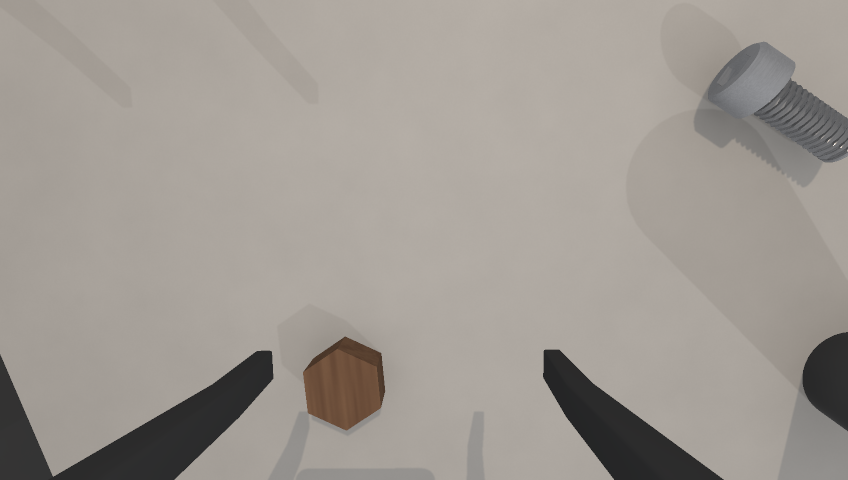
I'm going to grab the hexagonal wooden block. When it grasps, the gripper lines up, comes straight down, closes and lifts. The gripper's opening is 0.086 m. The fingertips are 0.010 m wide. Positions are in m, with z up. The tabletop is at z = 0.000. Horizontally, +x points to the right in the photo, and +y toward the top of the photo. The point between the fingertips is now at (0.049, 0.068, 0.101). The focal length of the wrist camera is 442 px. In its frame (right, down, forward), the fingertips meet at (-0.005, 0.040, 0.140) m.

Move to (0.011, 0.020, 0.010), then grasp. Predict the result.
It's held firmly, and lifts cleanly.

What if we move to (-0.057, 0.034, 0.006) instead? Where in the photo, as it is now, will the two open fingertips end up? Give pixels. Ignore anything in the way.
(147, 355) and (302, 354)

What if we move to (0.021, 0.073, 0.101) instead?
(182, 348) and (451, 347)

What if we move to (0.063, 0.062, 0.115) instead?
(300, 404) and (601, 404)

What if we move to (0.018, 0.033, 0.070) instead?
(226, 419) and (441, 419)
